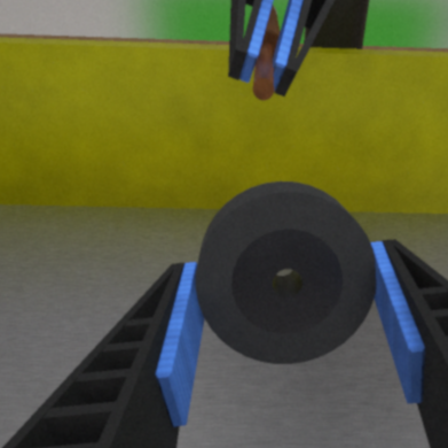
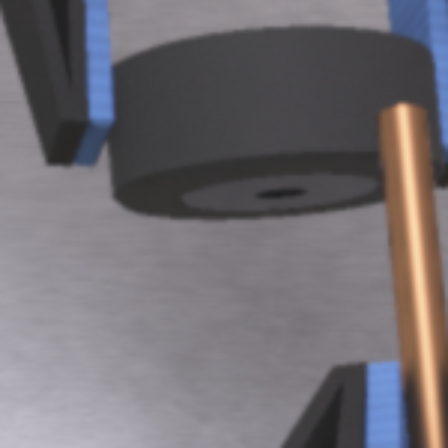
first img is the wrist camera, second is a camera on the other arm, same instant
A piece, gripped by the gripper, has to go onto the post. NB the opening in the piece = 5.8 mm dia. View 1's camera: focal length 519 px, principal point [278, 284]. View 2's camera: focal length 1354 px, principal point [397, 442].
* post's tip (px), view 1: [263, 89]
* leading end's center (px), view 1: [282, 262]
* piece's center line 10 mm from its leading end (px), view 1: [286, 278]
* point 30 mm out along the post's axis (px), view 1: [262, 134]
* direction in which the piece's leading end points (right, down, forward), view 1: [-0.08, -0.35, 0.93]
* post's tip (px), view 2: [401, 116]
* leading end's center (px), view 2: [281, 193]
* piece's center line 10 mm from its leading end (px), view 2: [271, 99]
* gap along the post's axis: 6.8 mm
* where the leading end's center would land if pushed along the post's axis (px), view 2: [285, 254]
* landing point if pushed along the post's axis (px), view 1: [281, 247]
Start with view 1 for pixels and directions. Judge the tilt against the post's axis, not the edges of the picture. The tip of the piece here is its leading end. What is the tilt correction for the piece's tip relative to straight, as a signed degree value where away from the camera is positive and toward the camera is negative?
-11°
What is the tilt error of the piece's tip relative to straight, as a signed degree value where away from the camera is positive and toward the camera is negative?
+11°
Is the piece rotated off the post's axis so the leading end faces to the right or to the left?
left
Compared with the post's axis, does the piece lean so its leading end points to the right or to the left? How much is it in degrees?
4 deg left
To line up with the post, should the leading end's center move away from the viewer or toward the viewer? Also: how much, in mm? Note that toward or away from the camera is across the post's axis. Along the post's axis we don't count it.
34.2 mm toward
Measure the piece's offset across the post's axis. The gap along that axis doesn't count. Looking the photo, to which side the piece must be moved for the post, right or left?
Left
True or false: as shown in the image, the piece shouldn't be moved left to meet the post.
False
